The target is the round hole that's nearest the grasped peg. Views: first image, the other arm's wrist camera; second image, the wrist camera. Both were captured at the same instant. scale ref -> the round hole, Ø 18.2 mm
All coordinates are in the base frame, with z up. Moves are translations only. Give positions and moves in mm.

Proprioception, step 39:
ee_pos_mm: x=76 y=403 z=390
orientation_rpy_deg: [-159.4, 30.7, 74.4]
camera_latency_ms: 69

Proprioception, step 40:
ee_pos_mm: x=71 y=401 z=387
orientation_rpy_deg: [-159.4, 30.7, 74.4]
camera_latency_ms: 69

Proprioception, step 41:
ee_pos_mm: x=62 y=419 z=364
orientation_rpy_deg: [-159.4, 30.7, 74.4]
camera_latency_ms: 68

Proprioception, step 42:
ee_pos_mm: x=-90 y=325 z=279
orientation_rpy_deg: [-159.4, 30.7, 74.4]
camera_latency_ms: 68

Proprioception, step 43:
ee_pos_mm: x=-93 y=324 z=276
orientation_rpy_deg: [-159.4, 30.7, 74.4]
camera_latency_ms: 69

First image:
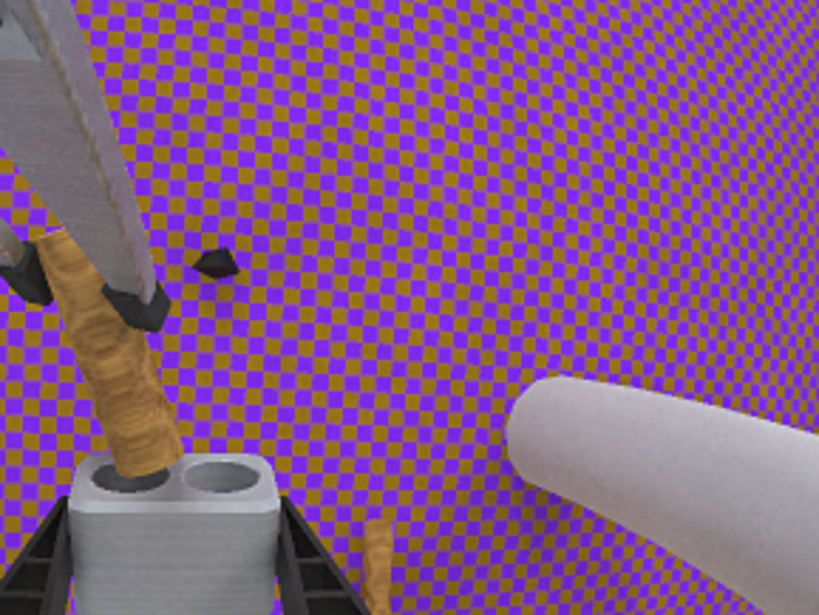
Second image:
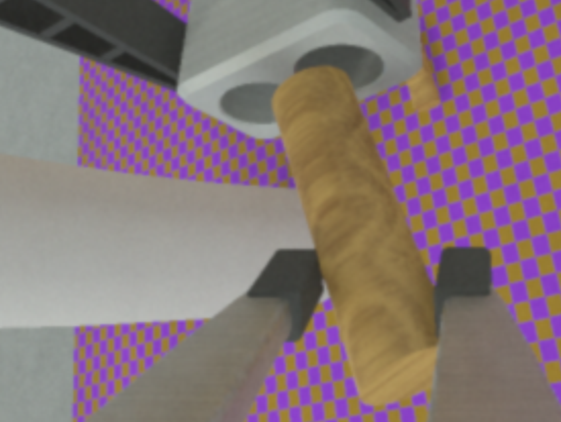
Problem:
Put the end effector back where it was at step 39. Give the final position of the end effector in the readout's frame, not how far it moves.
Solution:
x=76 y=403 z=390
